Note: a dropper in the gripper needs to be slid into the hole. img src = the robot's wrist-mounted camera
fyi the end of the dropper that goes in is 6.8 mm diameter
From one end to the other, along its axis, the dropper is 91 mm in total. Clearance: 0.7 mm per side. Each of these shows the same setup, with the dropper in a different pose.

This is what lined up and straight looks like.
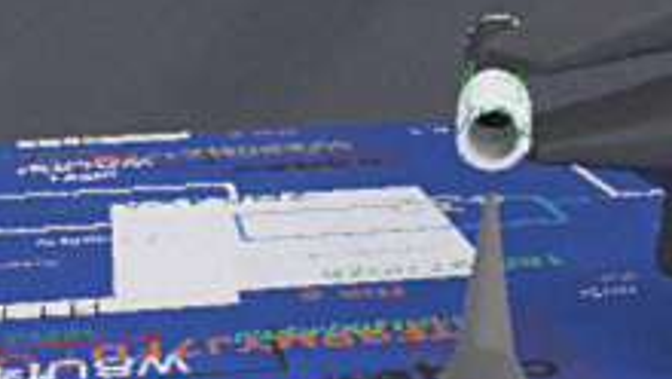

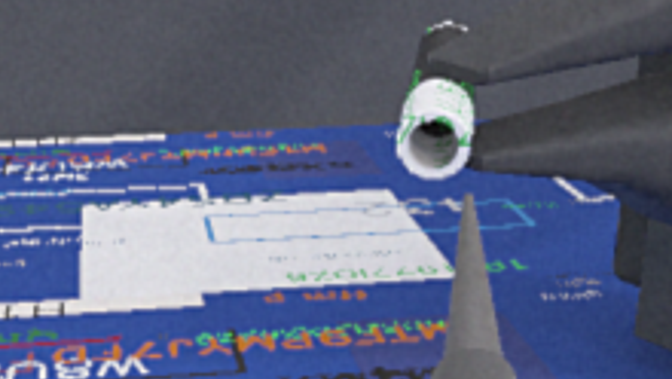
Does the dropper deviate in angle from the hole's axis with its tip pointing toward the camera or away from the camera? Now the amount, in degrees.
0°
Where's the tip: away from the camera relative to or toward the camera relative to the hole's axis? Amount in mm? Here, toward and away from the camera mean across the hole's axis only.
2.1 mm toward
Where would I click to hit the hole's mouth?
[433, 145]
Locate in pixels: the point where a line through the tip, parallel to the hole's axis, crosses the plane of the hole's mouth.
[473, 136]

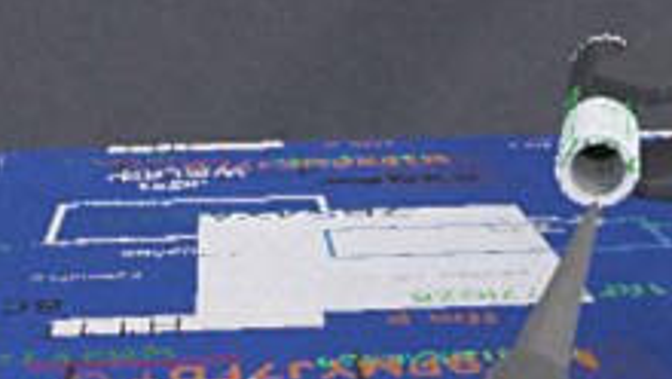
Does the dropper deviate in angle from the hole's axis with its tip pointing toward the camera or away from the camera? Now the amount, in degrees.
0°
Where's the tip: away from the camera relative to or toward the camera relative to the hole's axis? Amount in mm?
0.6 mm away
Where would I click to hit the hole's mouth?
[597, 170]
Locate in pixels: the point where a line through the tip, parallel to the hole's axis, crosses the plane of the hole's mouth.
[597, 174]
